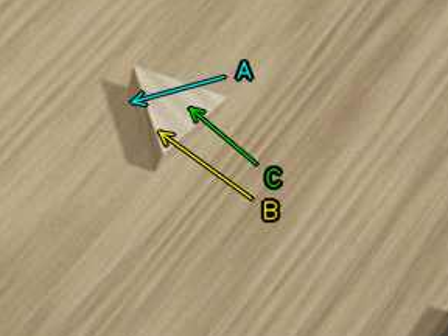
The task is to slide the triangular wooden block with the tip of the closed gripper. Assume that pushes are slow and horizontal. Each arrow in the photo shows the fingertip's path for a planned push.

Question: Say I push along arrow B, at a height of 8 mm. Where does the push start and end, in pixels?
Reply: From (251, 198) to (159, 132)

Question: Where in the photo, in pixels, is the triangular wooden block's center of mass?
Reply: (170, 115)

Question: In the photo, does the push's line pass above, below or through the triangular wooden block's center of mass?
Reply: Below it

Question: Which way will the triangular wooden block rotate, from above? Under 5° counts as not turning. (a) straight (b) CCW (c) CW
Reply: c
